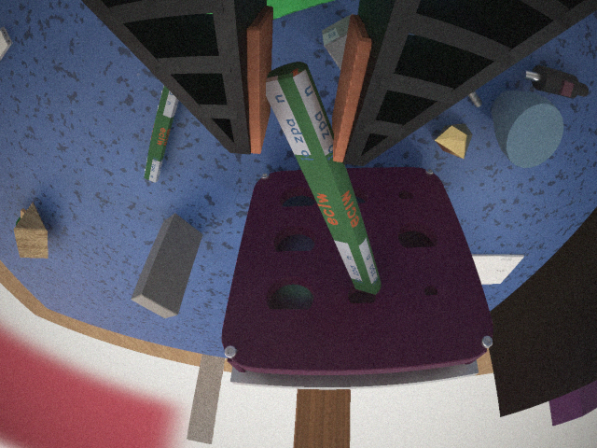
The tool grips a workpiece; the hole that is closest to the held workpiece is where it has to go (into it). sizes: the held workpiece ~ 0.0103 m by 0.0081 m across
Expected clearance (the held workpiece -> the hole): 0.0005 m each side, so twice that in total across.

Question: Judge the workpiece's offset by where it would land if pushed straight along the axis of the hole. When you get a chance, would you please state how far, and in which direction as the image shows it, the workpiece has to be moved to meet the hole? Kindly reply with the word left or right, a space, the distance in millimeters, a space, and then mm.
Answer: left 1.8 mm
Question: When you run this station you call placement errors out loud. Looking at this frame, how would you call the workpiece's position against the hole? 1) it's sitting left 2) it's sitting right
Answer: 2
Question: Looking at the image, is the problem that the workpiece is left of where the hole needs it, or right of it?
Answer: It's right of it.
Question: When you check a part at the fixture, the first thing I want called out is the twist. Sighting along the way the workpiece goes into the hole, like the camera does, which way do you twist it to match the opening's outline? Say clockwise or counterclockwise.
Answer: counterclockwise
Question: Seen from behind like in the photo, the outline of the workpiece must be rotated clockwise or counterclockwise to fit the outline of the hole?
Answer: counterclockwise
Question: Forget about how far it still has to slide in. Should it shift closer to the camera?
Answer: Yes
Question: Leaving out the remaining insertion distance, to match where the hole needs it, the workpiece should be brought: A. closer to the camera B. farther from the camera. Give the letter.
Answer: A
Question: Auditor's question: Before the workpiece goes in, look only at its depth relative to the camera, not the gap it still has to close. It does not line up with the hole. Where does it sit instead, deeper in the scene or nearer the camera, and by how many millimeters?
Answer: Deeper in the scene, 3.2 mm
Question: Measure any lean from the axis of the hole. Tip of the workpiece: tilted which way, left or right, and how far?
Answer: 15° to the right
